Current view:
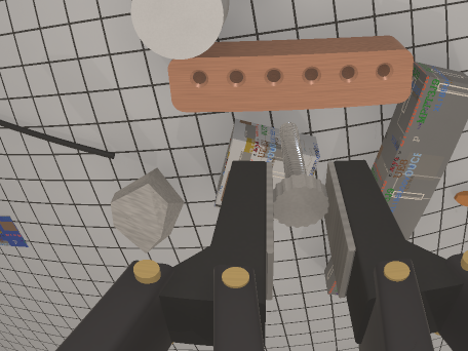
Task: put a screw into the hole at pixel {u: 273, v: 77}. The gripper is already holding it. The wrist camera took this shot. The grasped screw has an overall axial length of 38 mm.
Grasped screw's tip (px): (288, 129)
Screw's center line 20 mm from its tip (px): (294, 165)
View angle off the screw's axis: 32.3°
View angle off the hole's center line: 21.7°
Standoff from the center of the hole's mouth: 64 mm
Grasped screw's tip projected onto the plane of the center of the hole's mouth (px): (282, 63)

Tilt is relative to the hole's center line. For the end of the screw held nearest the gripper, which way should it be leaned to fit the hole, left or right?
left

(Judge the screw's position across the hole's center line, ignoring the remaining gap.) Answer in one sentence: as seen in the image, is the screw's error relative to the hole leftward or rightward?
Its error is rightward.

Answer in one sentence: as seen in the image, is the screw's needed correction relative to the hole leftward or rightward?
Its needed correction is leftward.

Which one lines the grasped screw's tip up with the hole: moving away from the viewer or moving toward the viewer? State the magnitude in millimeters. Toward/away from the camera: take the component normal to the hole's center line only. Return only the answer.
7 mm away

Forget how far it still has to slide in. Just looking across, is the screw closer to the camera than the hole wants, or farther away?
closer

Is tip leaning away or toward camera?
toward
